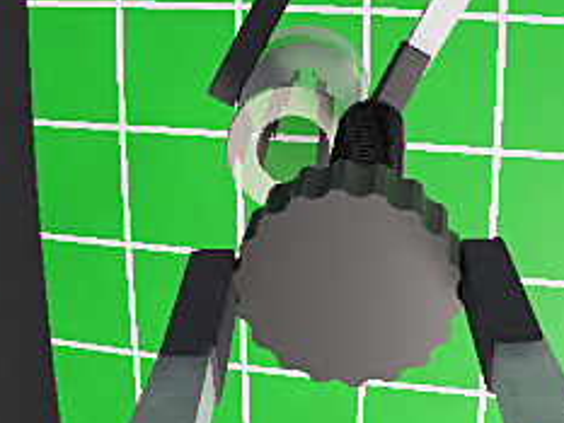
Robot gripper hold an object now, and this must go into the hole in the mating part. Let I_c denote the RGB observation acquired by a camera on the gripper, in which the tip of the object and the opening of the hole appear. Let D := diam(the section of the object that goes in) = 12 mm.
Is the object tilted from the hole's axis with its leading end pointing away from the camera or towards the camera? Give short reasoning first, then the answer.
Leading end at [372, 130]
50 mm back along its center line: [348, 283]
If it were straight, that would be at [377, 253]
The difference has a component of 32.7 px away from the camera
At about 7.23 px/mm, that's 32.7 / 7.23 = 4.5 mm
Its tail end leans asin(4.5 / 50) = 5° that way, so its leading end points towards the camera
=> towards
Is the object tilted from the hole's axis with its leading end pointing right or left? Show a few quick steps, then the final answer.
Leading end at [372, 130]
50 mm back along its center line: [348, 283]
If it were straight, that would be at [377, 253]
The difference has a component of 27.2 px left
At about 8.02 px/mm, that's 27.2 / 8.02 = 3.4 mm
Its tail end leans asin(3.4 / 50) = 4° that way, so its leading end points right
=> right
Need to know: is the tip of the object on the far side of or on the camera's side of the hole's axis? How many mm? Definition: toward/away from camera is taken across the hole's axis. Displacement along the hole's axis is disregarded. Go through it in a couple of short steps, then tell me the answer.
Leading end at [372, 130], hole at [293, 150]
Gap along the axis ≈ 1.1 mm
Pushed straight in, it lands at [372, 128]
Its miss has a component of 28.2 px towards the camera
Scale that way ≈ 5.55 px/mm
Offset = 28.2 / 5.55 = 5.1 mm
=> camera's side, 5.1 mm
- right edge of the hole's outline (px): [330, 153]
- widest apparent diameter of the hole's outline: 74 px
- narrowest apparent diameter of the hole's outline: 70 px
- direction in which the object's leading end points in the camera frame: [0.05, -0.42, 0.91]
